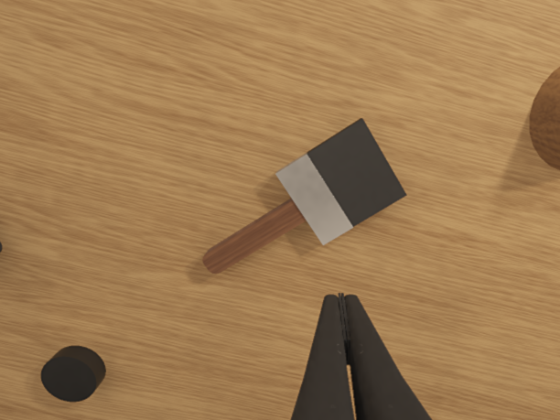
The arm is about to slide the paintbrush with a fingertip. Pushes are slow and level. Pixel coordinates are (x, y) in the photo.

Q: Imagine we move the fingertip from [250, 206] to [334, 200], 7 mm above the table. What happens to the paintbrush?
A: It slides along with almost no turn.
